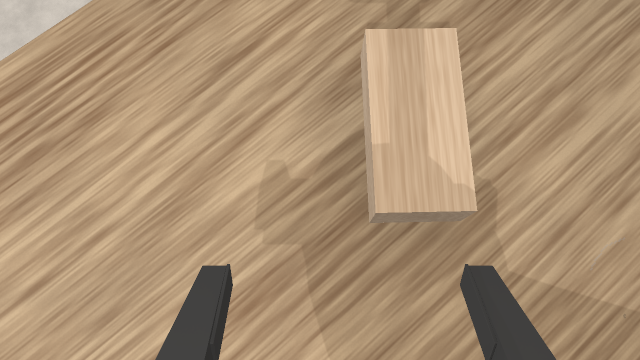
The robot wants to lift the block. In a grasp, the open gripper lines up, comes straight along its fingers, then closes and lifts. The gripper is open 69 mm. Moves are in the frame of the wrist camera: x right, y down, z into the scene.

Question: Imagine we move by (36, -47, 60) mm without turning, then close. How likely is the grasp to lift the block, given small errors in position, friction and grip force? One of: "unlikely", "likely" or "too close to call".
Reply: too close to call
